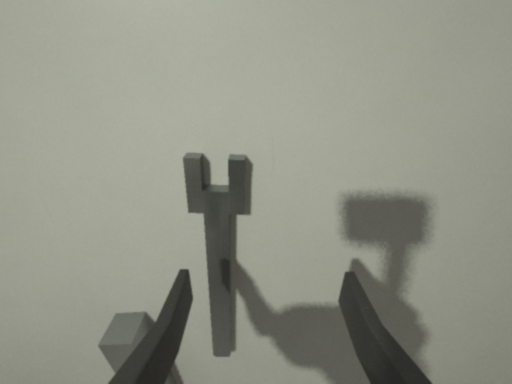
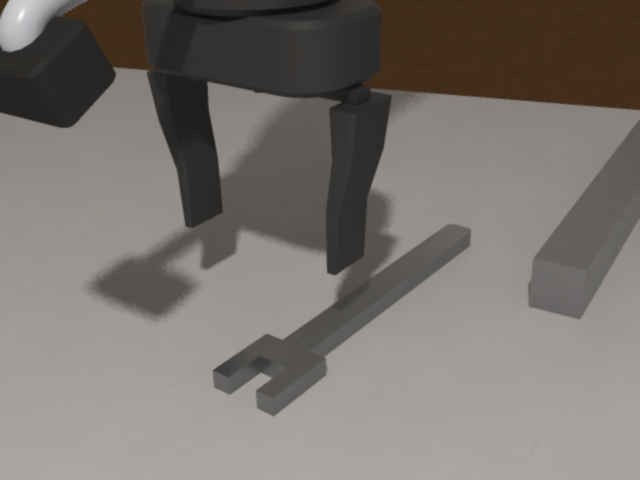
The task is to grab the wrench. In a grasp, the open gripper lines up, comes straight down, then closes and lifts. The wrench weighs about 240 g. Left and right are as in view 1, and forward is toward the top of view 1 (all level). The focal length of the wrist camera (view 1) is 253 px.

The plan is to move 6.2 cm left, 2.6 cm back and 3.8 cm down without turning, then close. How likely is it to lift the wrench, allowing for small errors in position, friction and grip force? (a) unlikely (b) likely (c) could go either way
c

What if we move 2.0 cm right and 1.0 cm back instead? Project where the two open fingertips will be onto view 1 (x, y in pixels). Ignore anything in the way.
(229, 298) and (374, 300)

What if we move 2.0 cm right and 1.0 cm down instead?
(230, 271) and (371, 273)
